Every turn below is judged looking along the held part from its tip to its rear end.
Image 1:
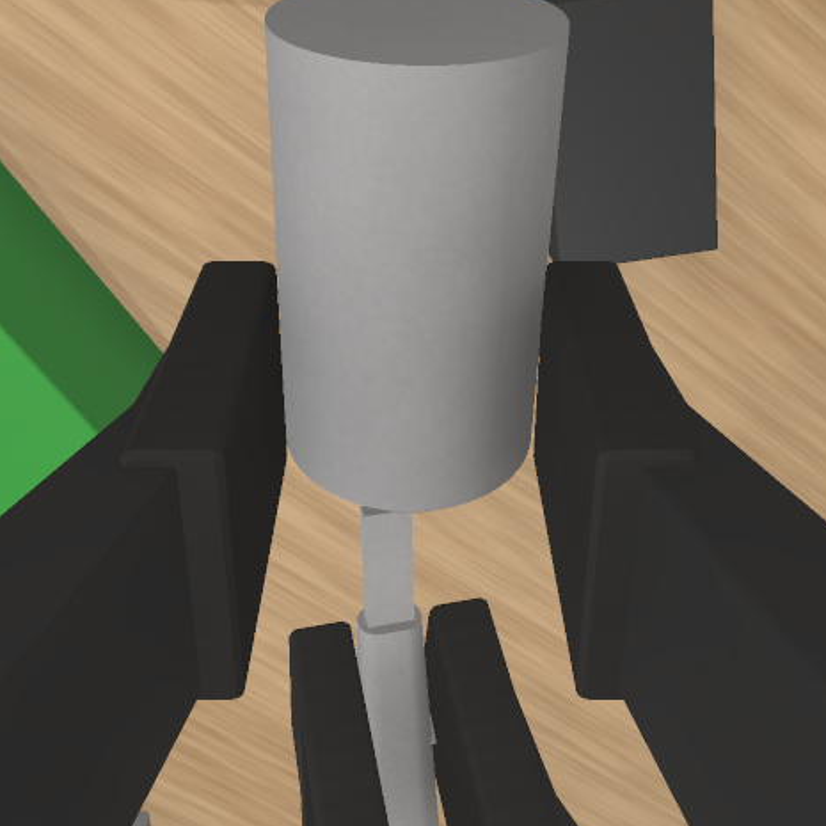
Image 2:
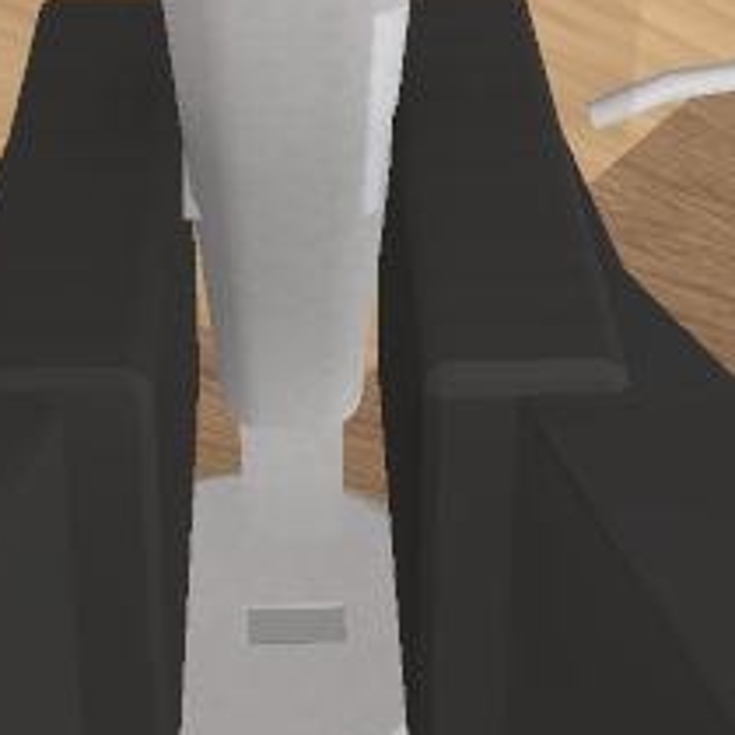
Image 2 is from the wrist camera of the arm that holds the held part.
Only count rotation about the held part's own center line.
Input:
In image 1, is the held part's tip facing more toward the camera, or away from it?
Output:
Toward
